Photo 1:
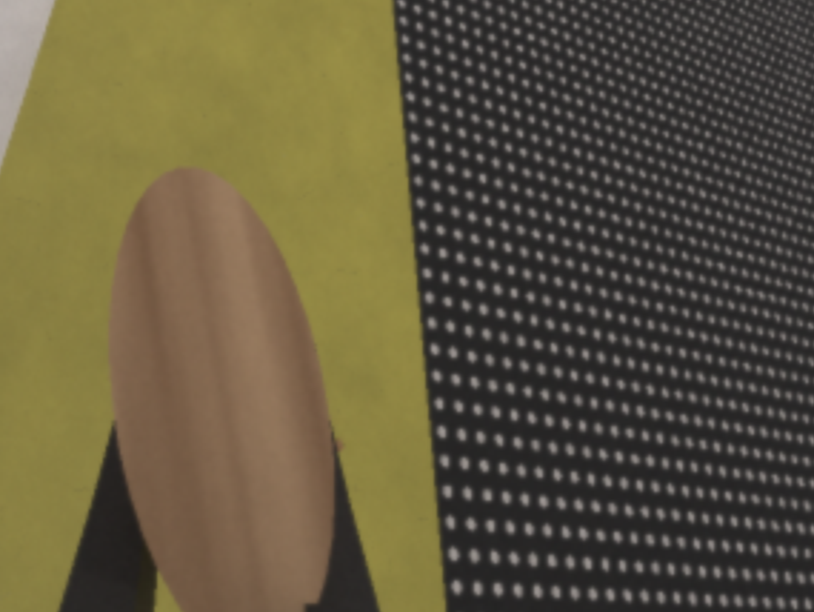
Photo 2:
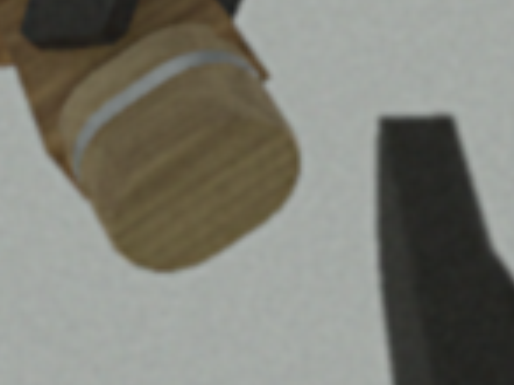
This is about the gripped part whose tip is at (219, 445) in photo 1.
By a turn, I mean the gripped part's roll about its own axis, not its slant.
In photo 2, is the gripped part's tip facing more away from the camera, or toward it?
Toward
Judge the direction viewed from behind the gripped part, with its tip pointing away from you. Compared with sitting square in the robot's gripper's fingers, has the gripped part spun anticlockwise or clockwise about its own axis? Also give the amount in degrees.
Anticlockwise, 11.4°
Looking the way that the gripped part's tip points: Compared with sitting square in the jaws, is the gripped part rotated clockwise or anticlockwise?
Anticlockwise
